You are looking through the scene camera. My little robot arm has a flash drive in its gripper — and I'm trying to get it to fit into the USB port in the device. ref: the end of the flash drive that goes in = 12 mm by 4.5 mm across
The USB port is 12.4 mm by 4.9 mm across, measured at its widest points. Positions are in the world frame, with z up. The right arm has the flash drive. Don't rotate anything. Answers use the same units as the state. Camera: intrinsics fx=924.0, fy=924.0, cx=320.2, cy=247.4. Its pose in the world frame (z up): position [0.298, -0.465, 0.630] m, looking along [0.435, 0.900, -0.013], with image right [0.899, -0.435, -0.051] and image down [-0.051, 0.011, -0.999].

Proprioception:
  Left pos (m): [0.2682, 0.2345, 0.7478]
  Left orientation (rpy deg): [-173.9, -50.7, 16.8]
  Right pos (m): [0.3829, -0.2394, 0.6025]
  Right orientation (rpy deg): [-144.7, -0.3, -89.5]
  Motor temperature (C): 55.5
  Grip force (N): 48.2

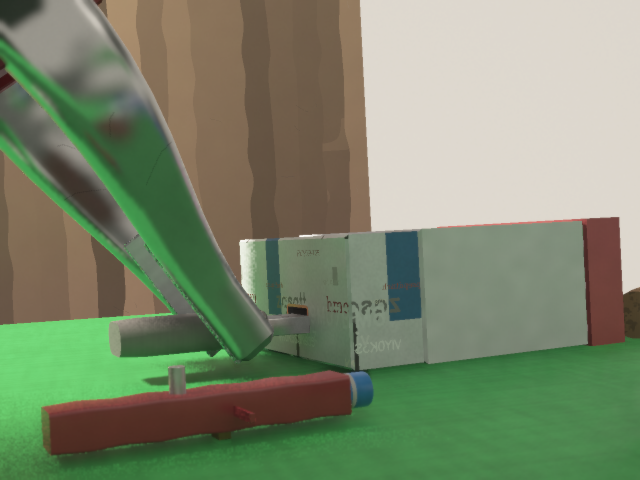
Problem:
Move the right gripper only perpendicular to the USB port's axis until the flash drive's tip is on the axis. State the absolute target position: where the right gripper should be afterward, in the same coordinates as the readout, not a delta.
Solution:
[0.3829, -0.2363, 0.6041]
